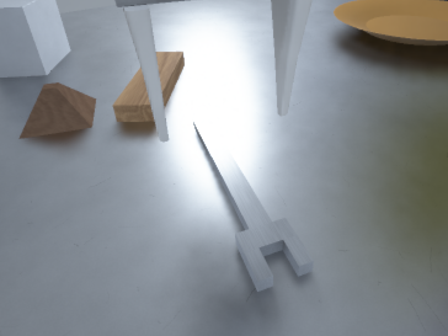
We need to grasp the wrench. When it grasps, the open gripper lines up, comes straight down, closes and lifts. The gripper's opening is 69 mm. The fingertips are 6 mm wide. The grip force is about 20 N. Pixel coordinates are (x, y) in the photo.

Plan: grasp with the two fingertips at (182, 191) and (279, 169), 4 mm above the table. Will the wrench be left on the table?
No.
